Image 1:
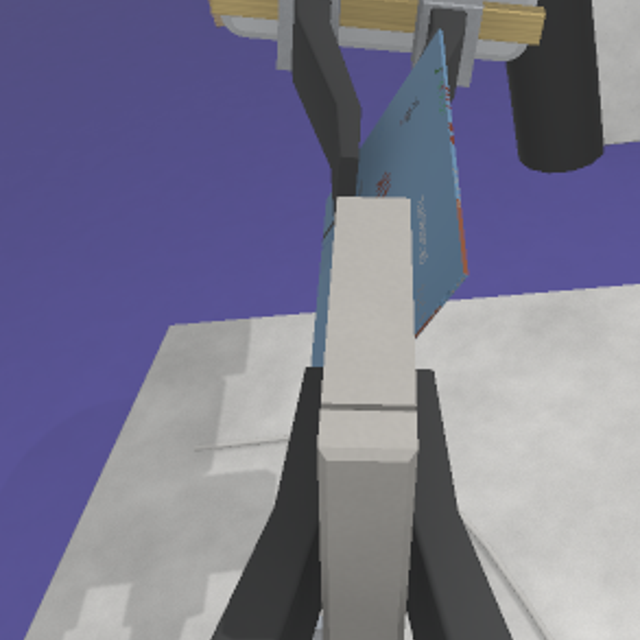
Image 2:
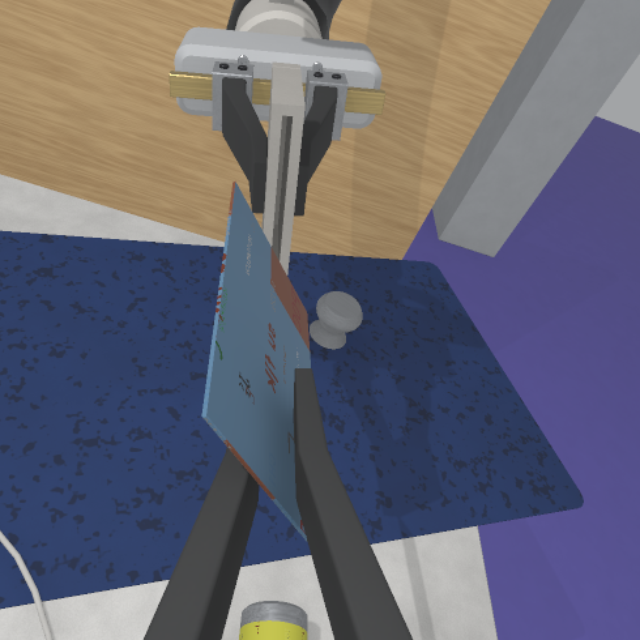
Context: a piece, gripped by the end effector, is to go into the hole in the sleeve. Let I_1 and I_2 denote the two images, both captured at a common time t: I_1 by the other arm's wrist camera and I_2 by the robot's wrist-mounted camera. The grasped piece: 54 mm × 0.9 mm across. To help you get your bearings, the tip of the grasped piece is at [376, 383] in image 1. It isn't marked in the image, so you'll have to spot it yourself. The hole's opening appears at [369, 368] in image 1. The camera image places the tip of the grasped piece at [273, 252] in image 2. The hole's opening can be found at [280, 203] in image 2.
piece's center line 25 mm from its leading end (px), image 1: [378, 285]
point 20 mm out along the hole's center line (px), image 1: [371, 282]
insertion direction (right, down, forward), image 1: [-0.01, 0.61, -0.79]
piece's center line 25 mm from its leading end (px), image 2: [273, 302]
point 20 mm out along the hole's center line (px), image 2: [280, 237]
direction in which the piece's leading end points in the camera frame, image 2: [-0.04, -0.62, 0.78]
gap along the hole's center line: 9 mm
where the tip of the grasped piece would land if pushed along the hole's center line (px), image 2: [273, 237]
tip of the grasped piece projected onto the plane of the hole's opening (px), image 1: [376, 425]
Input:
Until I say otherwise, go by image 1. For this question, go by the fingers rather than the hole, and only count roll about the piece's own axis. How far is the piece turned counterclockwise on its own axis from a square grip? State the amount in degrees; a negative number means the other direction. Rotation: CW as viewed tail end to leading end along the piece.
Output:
24.3
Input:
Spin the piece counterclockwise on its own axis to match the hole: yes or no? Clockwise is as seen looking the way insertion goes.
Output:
no
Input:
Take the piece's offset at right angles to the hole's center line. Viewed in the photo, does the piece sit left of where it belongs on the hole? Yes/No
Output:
No
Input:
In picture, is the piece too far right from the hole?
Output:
Yes
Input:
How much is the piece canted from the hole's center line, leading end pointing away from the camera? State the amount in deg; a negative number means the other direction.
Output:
0.0
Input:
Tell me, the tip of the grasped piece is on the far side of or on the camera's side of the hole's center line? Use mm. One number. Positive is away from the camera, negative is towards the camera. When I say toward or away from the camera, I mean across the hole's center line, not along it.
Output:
13
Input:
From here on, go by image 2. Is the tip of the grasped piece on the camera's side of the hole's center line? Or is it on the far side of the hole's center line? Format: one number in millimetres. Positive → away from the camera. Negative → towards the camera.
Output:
13
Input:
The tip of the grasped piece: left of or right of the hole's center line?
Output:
left
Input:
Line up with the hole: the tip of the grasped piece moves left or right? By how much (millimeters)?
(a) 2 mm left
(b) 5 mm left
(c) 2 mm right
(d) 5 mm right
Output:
c
